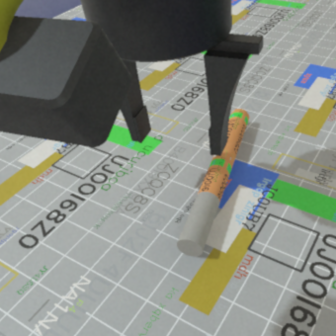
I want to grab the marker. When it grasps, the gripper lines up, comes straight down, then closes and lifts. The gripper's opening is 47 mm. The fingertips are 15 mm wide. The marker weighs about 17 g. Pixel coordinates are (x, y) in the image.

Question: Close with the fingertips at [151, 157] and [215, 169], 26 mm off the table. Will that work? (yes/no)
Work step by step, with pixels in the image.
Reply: Way in: clear.
Between the pads: nothing. They close 10 mm short of it.
Answer: no
